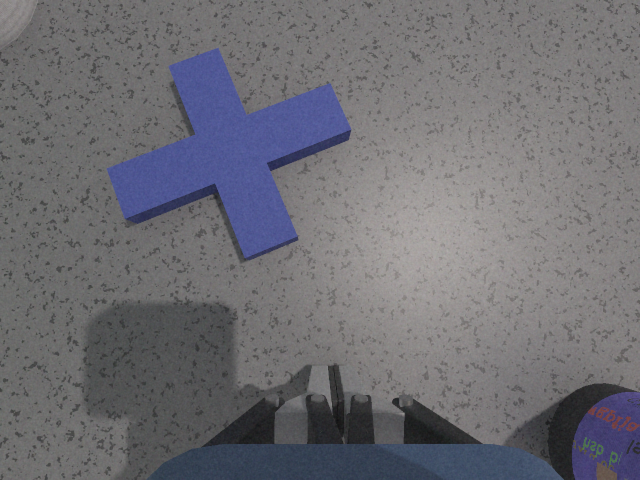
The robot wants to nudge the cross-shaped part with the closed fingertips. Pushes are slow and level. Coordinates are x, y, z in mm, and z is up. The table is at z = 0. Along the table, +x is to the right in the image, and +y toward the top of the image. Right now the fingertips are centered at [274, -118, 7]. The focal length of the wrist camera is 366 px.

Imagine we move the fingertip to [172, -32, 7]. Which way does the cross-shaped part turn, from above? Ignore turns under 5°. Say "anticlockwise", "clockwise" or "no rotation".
clockwise
